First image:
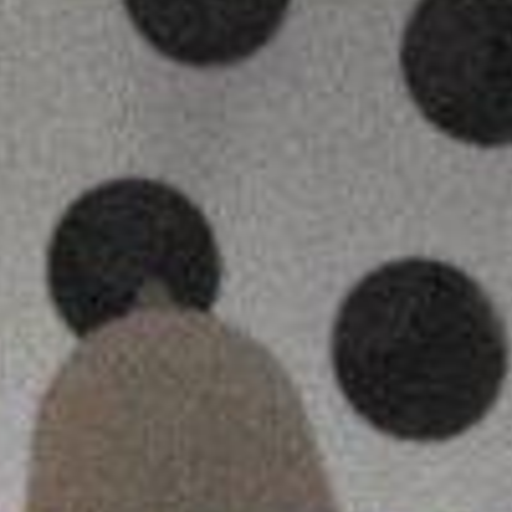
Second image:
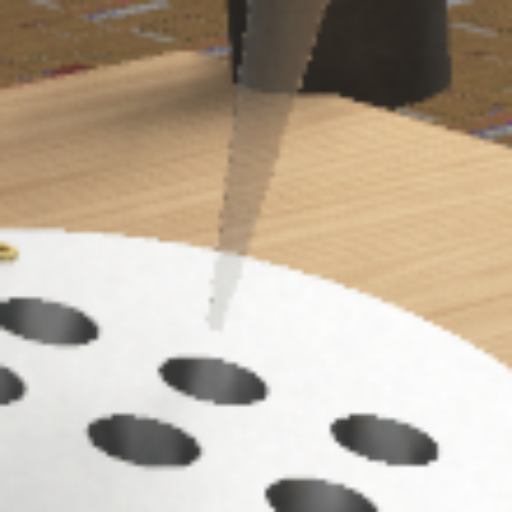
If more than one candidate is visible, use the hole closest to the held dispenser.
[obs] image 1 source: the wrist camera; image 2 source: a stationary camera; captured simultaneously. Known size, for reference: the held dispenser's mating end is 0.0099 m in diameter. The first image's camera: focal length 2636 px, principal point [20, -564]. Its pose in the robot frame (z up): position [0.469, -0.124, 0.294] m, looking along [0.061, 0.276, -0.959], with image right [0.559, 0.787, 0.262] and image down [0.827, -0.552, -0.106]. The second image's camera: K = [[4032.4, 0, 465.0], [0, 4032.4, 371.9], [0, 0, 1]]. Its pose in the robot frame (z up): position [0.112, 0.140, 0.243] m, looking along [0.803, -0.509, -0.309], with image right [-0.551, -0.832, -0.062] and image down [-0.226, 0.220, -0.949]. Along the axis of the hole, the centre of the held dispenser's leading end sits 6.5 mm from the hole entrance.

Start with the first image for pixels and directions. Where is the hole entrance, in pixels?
[133, 268]
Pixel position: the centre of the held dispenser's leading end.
[152, 293]
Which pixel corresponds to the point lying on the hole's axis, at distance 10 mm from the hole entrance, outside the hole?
[135, 283]
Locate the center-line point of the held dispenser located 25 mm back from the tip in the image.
[161, 366]
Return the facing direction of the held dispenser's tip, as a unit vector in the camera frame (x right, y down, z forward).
[0.03, 0.12, 0.99]
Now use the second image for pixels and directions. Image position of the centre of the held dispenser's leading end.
[214, 328]
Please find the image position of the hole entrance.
[213, 380]
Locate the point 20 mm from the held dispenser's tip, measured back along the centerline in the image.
[247, 181]
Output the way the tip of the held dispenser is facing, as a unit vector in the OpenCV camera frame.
[-0.23, 0.92, 0.32]
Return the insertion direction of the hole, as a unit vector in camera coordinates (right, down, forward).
[-0.22, 0.89, 0.39]
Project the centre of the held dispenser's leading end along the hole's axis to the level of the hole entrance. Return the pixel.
[204, 374]
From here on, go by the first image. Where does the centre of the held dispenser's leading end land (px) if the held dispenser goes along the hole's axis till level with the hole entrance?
[150, 282]
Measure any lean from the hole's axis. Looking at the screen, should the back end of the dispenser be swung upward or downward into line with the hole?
upward
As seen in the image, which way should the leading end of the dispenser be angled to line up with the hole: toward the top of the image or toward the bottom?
bottom
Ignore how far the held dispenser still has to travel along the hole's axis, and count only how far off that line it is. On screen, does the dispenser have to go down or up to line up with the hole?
Up
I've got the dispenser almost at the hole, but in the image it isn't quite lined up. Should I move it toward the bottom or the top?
top
